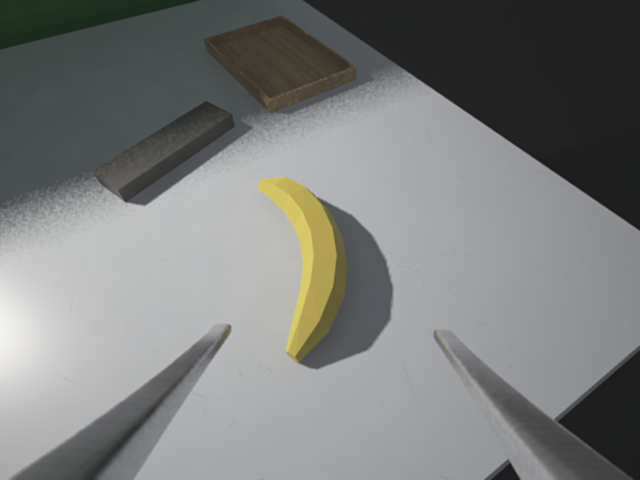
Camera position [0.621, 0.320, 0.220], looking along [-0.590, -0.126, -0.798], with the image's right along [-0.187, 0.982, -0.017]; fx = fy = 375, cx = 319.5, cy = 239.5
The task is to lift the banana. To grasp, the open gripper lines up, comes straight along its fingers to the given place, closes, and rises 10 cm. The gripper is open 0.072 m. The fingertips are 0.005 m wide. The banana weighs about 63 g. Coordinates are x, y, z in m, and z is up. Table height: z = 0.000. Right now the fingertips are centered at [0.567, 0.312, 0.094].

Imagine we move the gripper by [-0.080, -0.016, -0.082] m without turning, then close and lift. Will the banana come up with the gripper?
Yes.
